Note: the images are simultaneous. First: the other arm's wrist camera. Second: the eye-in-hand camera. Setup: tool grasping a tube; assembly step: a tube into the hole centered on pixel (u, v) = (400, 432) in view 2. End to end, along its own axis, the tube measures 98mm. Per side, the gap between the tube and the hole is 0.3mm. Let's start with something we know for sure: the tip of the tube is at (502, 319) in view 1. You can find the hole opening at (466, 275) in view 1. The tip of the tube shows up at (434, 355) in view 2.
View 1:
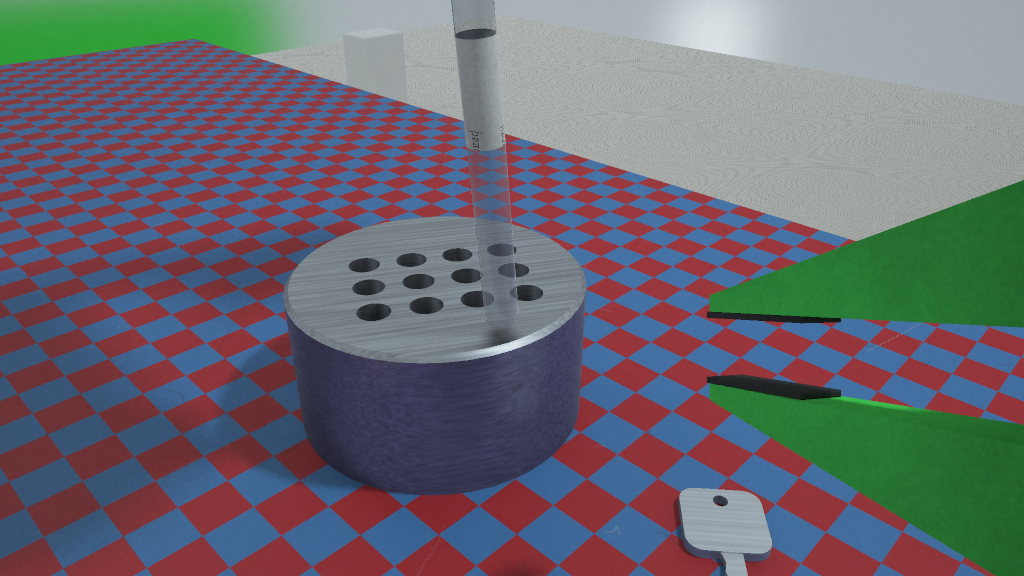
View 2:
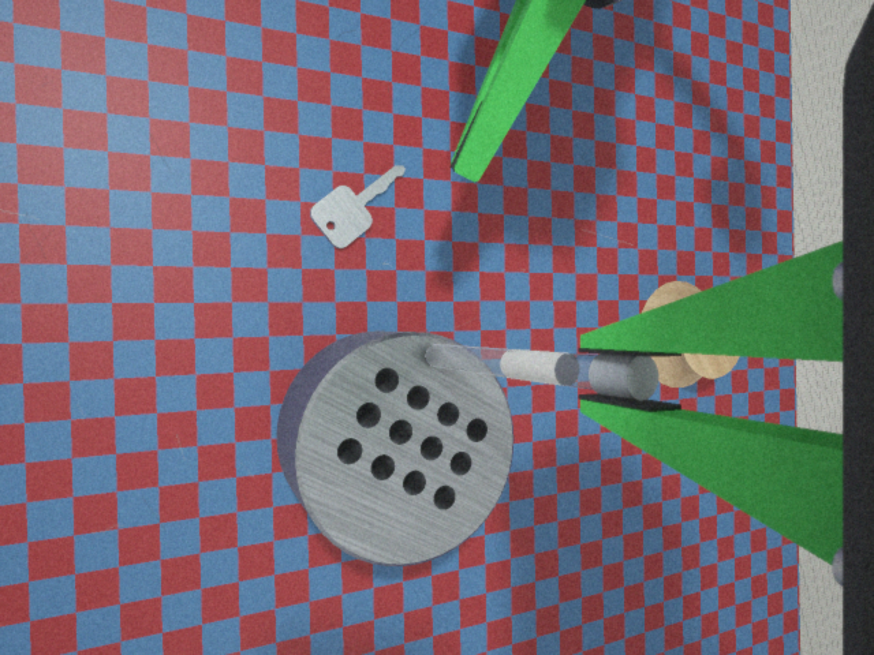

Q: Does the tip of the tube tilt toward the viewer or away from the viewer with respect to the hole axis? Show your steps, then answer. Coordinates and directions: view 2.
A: If it were straight, the tube would be seen about 24° from end-on
It's seen about 29° from end-on
Its rear end leans 29 - 24 = 5° away from the viewer, so its tip points toward the viewer
So: Toward
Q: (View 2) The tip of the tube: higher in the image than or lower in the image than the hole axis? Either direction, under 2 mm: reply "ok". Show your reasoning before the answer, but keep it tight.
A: Tip at (434, 355), hole at (400, 432)
Gap along the axis ≈ 2.7 mm
Pushed straight in, it lands at (431, 355)
Its miss has a component of 82.5 px toward the top of the picture
Scale that way ≈ 2.66 px/mm
Offset = 82.5 / 2.66 = 31.0 mm
So: Higher
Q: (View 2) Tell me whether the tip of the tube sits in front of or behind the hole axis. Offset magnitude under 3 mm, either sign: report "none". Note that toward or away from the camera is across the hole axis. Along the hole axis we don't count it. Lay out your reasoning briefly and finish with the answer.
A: View 2: tip at (434, 355), hole at (400, 432)
View 1: tip at (502, 319), hole at (466, 275)
Let g be the gap along the axis, d the offset away from view 2's camera, and s the offset downward in view 2
s ≈ -31.1 mm
In view 2 it looks -0.8 mm out along the axis: 0.39 g + 0.91 d + 0.17 s = -0.8
In view 1 it looks -11.7 mm out along the axis: 0.88 g - 0.19 d + 0.43 s = -11.7
Solving: g = 2.7 mm, d = 3.8 mm
So: Behind
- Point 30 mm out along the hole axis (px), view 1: (464, 180)
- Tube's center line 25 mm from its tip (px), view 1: (494, 235)
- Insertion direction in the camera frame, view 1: [-0.01, 0.88, 0.48]
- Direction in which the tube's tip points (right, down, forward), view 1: [0.07, 0.84, 0.53]
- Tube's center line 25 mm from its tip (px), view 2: (470, 359)
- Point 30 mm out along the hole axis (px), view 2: (432, 447)
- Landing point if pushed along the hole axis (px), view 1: (502, 328)
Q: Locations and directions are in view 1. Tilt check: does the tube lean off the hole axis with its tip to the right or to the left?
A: Right
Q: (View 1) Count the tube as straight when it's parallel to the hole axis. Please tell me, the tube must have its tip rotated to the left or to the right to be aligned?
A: To the left.
